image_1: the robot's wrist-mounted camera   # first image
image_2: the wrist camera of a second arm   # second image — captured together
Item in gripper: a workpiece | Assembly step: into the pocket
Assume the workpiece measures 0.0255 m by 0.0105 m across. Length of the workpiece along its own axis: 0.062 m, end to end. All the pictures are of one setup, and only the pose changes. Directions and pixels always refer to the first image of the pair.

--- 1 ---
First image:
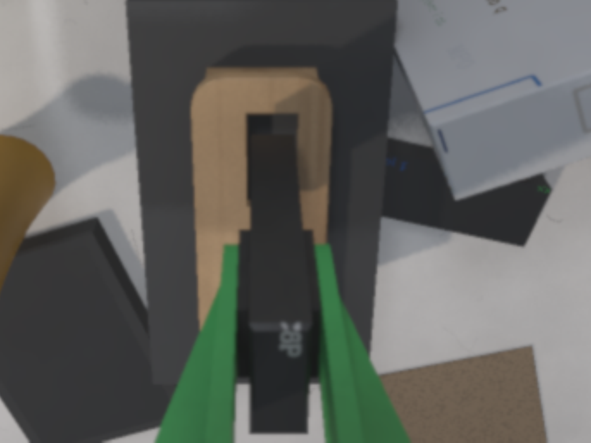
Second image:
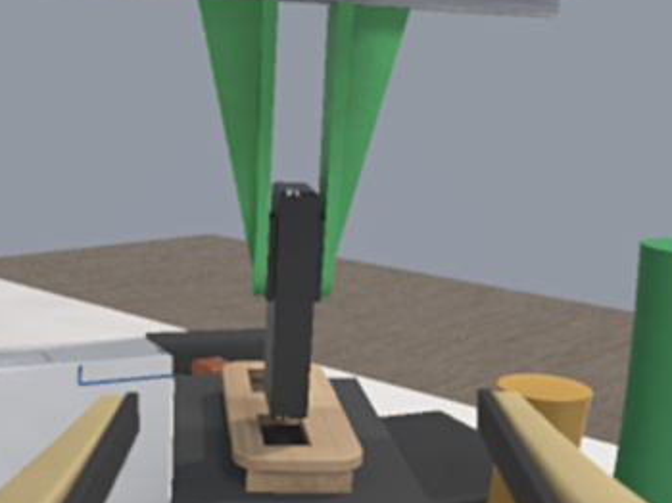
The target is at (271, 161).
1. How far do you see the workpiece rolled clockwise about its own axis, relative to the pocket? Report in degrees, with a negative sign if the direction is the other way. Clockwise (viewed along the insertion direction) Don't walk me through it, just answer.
0.0
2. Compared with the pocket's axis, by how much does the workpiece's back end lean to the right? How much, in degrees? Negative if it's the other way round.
0.0
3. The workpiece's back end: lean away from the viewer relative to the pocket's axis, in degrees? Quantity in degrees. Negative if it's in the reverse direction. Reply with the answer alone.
0.0
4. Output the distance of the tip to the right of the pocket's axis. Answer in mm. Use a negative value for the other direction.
0

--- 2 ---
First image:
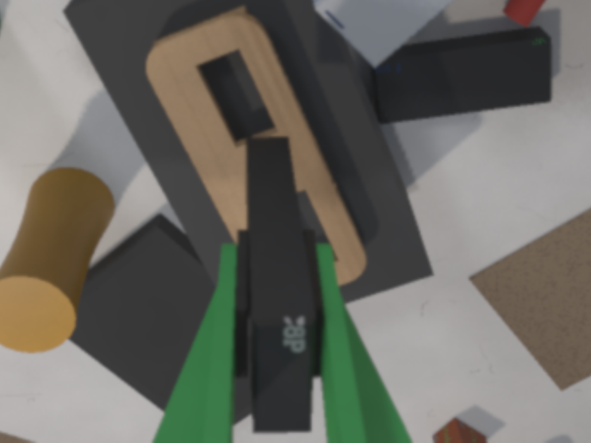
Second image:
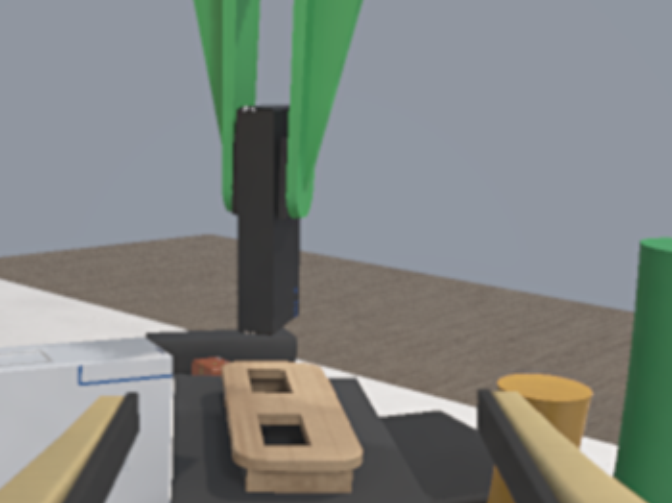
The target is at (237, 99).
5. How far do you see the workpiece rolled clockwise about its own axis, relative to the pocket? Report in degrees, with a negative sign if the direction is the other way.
23.0
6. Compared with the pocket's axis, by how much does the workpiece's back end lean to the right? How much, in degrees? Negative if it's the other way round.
2.1
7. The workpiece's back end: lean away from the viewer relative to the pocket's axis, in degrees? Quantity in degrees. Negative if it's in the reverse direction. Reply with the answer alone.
-1.0
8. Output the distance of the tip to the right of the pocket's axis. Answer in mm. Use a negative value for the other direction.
8

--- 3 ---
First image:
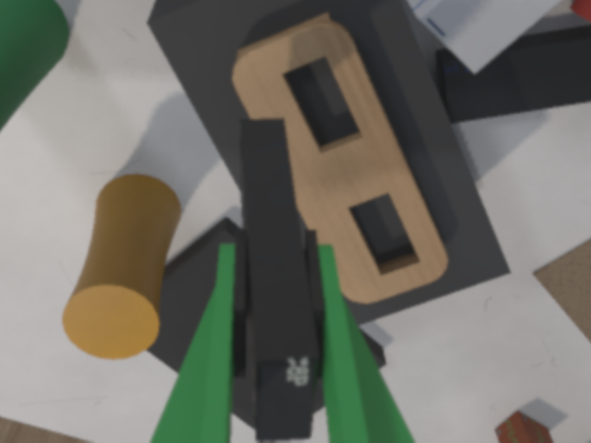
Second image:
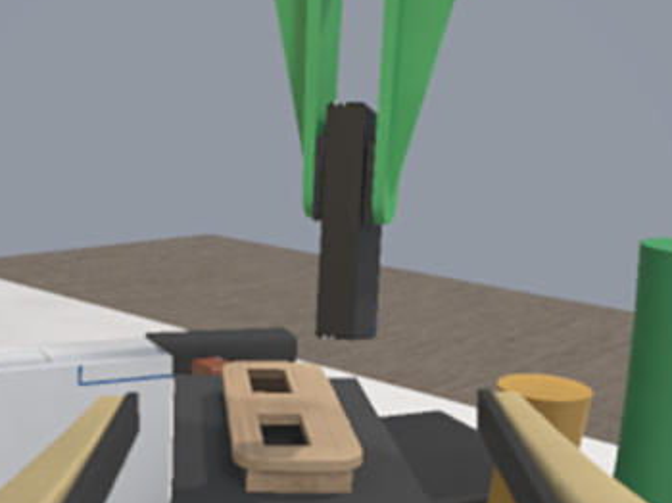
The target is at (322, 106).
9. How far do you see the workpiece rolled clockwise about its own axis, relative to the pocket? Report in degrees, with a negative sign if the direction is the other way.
24.6
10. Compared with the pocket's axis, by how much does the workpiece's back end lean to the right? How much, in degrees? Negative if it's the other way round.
2.5
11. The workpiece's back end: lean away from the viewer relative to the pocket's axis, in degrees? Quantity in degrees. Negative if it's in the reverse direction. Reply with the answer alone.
11.9
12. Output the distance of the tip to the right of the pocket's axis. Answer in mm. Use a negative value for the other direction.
-17

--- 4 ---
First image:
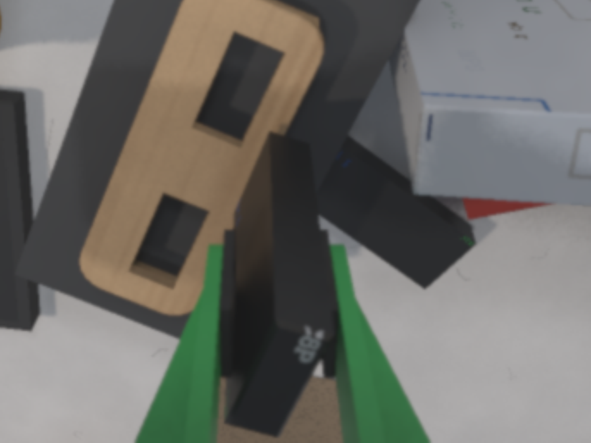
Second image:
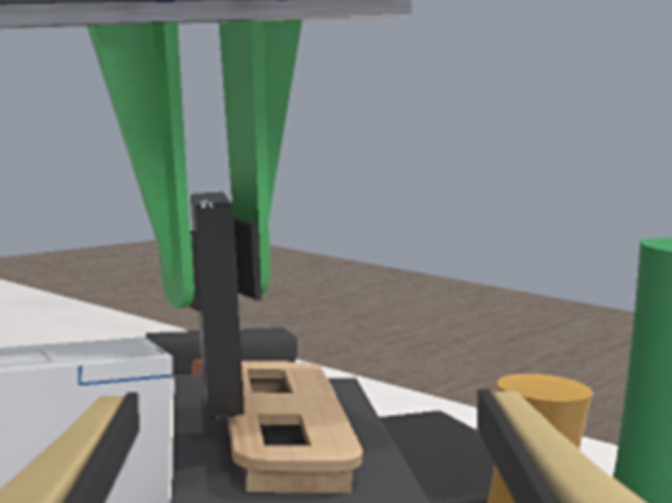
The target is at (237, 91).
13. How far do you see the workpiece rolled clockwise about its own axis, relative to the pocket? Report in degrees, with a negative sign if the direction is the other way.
-2.3
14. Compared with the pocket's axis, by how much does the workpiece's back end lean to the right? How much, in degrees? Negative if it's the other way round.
5.5
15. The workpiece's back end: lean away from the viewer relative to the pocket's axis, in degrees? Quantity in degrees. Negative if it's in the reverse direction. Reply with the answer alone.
0.2
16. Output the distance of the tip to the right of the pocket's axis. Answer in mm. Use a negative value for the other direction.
12

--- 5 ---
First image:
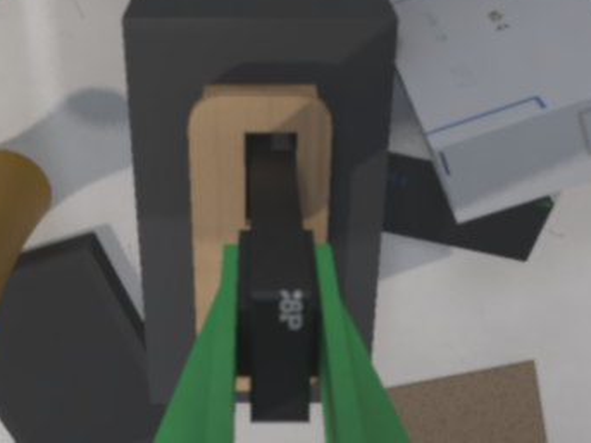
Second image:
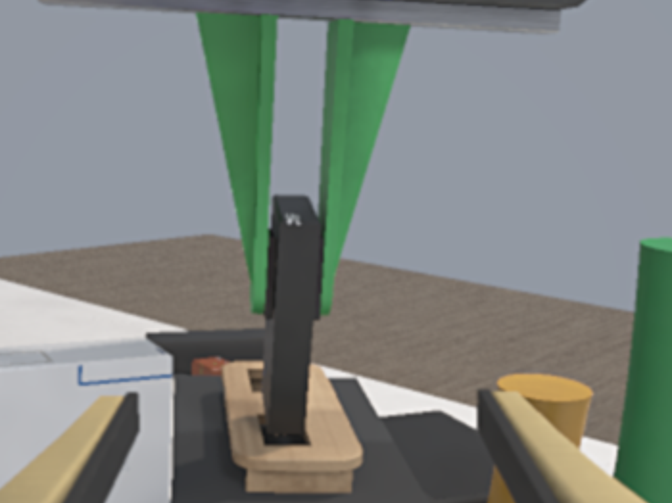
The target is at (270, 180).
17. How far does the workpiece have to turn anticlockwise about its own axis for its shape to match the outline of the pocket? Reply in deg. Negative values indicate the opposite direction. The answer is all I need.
0.0
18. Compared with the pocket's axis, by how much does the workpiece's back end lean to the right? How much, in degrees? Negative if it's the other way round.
0.5
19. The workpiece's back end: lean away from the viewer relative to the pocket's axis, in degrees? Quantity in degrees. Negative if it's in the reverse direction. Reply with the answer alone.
-9.2
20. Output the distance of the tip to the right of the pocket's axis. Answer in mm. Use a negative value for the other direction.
0
